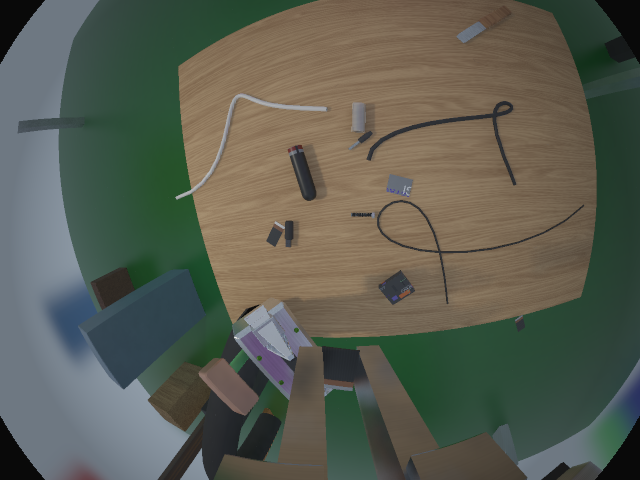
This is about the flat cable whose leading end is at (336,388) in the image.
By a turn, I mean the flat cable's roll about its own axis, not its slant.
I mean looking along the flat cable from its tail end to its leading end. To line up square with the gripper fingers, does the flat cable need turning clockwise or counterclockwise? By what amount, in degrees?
Counterclockwise, 11 deg
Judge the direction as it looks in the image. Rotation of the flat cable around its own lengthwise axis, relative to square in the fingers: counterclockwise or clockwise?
Clockwise
